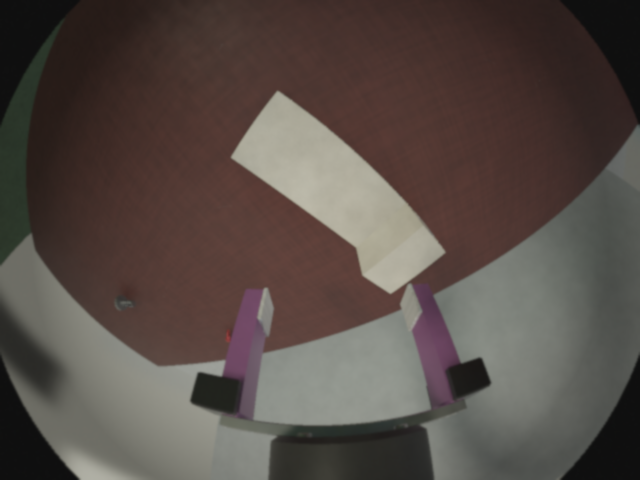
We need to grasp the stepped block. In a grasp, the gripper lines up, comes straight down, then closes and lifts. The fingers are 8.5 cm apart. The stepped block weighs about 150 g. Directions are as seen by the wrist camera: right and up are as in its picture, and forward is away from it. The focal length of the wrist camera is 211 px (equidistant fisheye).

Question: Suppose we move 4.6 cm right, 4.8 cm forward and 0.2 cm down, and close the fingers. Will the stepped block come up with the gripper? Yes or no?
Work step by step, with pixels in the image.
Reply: Open fingertips: [337, 285] and [428, 280]
Their height above the table: 3.4 cm
Way in: clear.
The fingers overlap it by 1.0 cm from their tips.
They meet a corner or a slope.
That's too steep for friction to hold.
Answer: No
